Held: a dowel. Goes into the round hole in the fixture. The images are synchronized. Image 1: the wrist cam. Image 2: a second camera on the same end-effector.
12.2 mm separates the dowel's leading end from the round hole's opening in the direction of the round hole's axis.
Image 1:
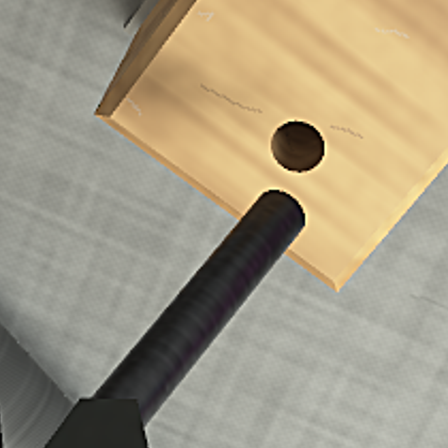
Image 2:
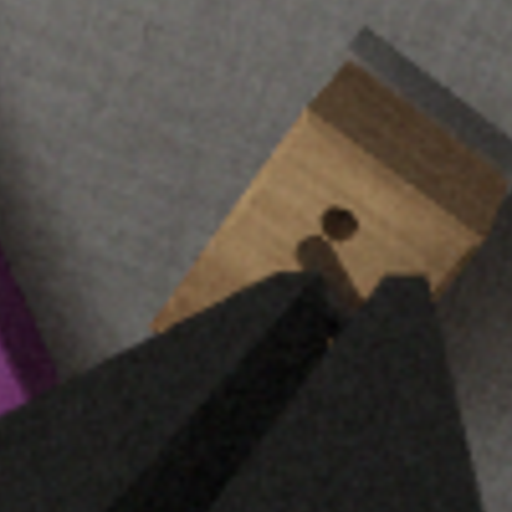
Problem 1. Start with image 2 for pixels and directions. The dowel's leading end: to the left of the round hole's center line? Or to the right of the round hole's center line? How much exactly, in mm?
0 mm
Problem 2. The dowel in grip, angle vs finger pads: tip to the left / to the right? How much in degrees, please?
20 deg left
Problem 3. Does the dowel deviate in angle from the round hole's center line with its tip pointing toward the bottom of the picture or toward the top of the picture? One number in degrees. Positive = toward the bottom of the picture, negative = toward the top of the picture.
10
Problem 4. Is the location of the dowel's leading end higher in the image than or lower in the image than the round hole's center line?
Higher
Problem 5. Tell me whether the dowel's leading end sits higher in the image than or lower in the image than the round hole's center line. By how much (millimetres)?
1 mm higher
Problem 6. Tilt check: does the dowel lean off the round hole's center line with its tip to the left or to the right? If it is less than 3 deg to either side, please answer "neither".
Left
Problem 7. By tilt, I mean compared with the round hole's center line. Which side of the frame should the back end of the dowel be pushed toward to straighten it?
Left
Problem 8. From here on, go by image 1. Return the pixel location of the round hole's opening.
(297, 146)
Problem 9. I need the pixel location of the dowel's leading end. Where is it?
(281, 212)
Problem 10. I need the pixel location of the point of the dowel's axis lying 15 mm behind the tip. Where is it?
(196, 316)
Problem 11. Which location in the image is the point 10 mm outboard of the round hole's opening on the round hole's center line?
(284, 192)
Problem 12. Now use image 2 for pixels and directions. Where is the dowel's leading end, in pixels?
(314, 254)
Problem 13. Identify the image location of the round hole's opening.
(338, 224)
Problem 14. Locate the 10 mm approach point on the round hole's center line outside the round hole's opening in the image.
(319, 254)
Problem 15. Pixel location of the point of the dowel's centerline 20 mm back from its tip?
(332, 288)
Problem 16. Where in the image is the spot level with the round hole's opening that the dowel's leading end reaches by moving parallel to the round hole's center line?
(338, 217)
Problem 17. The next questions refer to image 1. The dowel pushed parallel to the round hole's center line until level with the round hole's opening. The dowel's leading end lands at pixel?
(297, 156)
